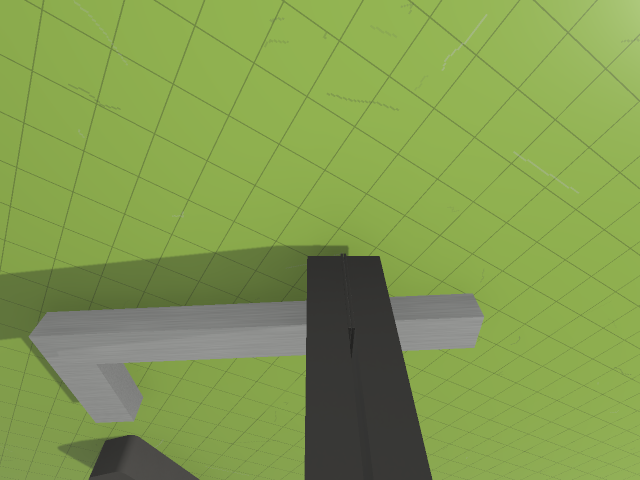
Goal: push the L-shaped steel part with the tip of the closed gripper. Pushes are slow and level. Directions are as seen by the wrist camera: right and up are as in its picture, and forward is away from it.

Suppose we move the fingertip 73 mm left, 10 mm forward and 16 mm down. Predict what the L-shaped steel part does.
It slides along with almost no turn.
